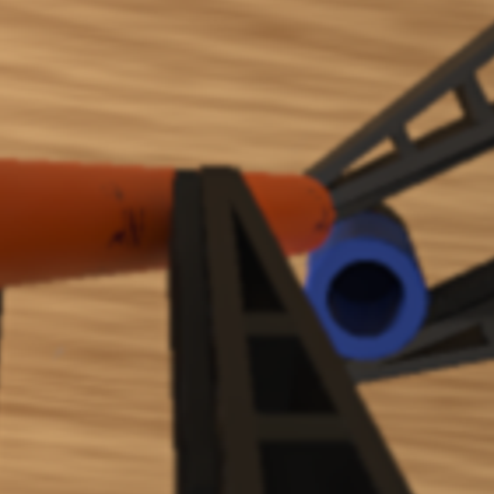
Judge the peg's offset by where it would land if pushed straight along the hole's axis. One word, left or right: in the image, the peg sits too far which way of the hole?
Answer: left
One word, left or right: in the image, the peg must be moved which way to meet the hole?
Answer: right
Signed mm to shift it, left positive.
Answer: -7.2 mm
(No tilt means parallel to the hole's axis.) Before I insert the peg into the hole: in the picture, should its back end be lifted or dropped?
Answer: Dropped
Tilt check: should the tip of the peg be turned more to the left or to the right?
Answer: left
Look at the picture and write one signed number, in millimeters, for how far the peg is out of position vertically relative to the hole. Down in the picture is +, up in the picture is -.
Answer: -9.6 mm
